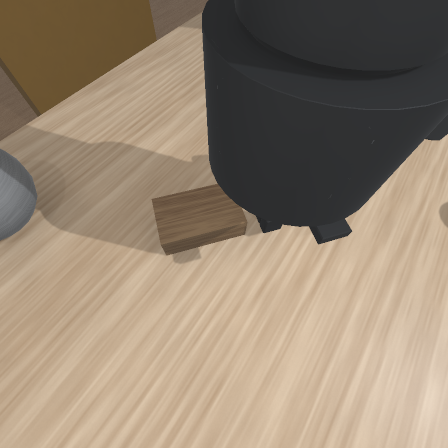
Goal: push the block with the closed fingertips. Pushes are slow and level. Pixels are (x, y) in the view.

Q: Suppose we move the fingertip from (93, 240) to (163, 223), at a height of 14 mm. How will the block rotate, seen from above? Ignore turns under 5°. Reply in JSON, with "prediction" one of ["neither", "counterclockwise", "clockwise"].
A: {"prediction": "neither"}
